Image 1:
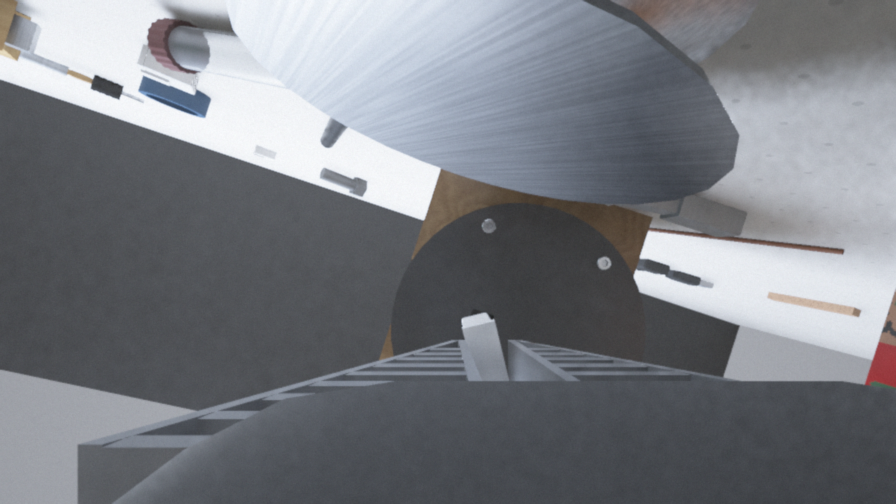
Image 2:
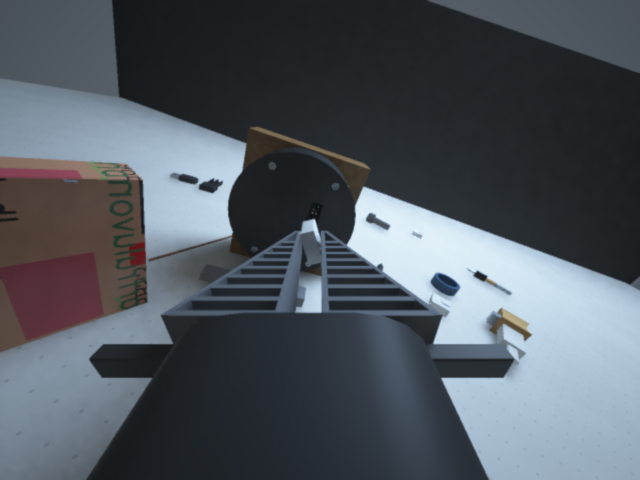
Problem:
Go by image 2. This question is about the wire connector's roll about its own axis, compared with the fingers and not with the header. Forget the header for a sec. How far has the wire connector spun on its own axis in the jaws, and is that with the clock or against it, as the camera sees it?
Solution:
14 degrees against the clock

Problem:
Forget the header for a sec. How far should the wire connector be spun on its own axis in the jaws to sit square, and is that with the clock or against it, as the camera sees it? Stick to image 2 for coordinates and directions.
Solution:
14 degrees with the clock

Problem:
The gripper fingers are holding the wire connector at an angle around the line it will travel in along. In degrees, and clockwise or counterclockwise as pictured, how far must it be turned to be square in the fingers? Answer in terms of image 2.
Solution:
14 degrees, clockwise

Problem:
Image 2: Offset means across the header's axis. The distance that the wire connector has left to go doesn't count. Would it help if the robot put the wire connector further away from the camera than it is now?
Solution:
No

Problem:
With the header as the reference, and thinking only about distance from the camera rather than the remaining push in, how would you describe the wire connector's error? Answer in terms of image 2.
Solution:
Further from the camera than the target

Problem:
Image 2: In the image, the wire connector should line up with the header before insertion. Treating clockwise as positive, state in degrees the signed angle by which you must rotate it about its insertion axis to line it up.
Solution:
+31°

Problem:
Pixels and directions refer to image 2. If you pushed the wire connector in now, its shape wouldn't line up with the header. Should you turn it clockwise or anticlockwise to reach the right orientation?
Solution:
Turn it clockwise.
